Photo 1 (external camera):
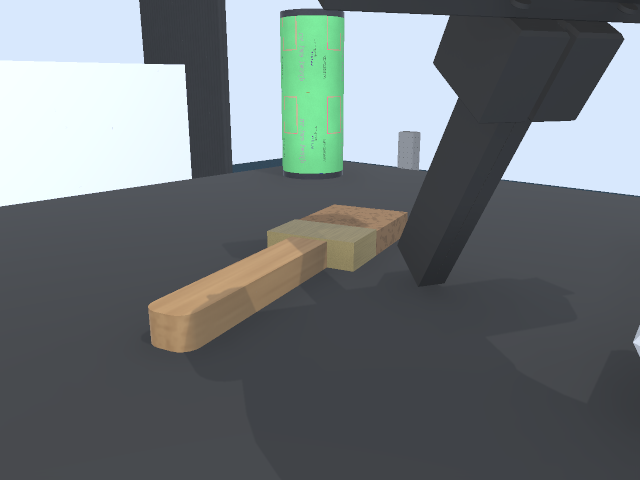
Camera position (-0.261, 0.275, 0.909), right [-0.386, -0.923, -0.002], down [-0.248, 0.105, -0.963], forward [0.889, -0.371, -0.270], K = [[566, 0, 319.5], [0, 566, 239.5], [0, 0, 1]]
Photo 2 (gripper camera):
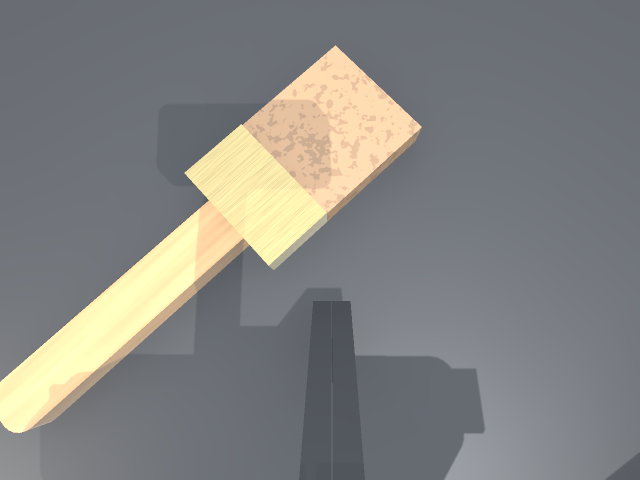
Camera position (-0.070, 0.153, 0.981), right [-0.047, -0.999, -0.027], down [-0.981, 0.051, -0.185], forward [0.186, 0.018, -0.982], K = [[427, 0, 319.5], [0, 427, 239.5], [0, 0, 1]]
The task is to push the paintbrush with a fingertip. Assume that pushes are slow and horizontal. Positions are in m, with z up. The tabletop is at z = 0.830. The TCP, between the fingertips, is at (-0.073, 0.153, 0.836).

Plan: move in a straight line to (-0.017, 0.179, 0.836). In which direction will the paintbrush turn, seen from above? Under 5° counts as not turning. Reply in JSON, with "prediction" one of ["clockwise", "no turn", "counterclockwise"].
{"prediction": "counterclockwise"}
